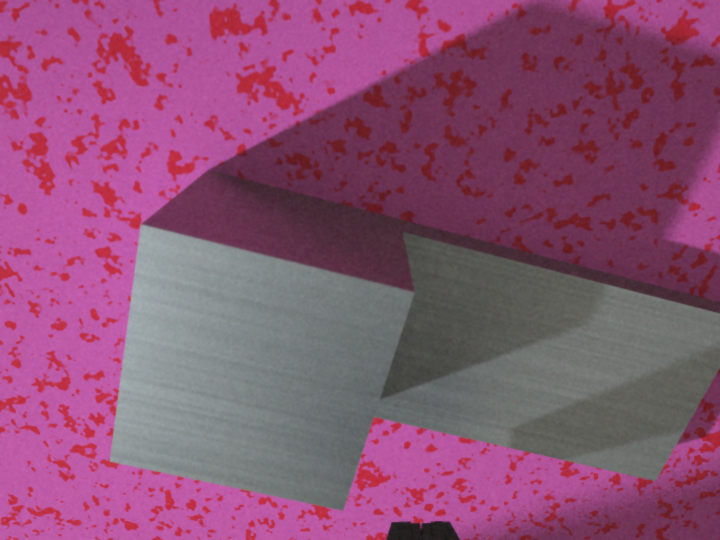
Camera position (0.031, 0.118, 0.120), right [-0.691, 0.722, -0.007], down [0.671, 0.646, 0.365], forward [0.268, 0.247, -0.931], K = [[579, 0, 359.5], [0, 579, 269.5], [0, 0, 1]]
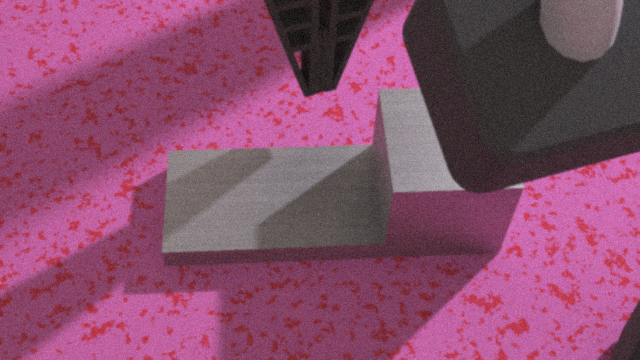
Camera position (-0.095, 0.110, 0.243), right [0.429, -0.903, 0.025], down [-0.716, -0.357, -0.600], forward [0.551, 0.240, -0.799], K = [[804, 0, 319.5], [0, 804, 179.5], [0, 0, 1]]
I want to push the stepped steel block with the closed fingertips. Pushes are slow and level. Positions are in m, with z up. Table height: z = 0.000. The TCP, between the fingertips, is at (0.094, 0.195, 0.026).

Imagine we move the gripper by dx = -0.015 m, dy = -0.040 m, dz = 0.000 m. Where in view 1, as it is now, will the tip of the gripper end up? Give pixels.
(330, 380)

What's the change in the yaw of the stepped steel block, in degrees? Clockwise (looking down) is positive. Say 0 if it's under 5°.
18
